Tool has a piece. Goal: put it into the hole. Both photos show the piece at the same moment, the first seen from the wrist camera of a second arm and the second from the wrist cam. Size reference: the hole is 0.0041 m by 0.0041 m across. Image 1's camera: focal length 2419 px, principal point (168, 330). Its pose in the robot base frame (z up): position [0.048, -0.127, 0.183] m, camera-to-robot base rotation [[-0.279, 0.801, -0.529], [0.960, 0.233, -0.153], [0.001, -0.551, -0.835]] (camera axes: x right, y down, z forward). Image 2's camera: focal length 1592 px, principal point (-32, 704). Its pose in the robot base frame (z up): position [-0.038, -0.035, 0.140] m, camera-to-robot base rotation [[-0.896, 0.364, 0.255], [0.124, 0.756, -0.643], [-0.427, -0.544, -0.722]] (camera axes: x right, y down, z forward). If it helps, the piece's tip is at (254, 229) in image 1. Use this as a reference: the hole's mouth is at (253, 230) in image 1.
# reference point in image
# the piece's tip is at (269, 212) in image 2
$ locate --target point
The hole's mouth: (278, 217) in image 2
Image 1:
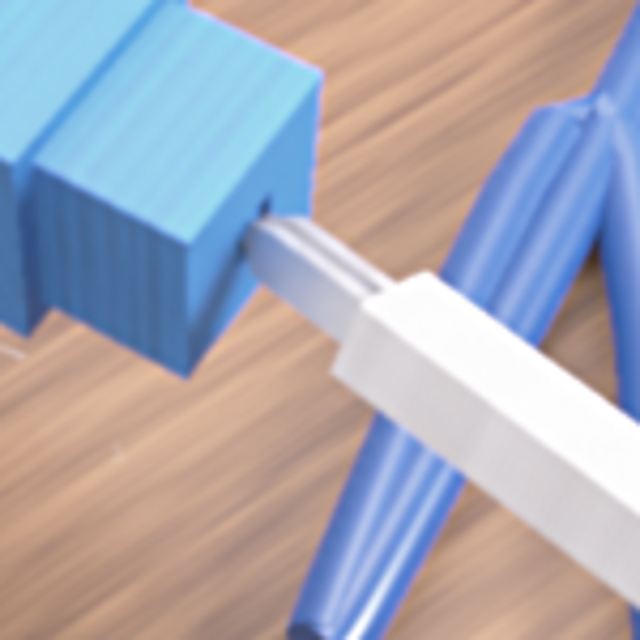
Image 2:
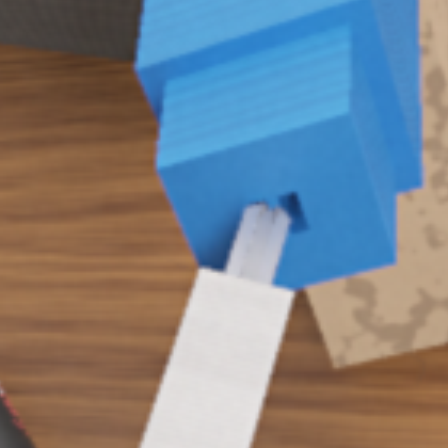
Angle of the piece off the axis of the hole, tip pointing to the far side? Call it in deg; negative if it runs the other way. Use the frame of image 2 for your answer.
-3.0

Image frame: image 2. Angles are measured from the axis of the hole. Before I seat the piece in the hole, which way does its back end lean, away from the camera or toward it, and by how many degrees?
Away from the camera, by 3.0 degrees.
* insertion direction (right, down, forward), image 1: [-0.84, -0.45, 0.30]

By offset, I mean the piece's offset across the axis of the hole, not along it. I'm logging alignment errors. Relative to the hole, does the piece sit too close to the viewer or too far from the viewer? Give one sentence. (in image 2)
It sits too close to the viewer.

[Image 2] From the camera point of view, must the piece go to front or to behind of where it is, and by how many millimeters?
To behind, 0.8 mm
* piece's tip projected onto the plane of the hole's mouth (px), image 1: (249, 227)
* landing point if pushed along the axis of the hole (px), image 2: (269, 210)
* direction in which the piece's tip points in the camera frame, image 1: [-0.73, -0.57, 0.38]
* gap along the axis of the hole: 0.3 mm

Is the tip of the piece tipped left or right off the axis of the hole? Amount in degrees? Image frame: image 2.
right, 10.1°

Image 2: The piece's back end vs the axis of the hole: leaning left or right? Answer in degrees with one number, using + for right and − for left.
-10.1

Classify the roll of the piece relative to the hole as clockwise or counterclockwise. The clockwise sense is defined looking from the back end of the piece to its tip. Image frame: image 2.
clockwise

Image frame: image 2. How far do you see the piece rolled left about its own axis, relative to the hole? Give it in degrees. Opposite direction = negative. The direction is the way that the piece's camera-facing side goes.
-28.2
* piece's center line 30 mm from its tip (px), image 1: (627, 507)
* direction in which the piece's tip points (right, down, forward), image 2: [0.30, -0.83, 0.46]
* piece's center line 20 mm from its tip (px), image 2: (213, 393)

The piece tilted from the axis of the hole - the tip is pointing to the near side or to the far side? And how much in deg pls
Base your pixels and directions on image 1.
far side, 6.0°

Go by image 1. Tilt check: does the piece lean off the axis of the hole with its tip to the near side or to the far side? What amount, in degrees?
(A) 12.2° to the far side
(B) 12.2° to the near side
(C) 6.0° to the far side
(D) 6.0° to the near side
C
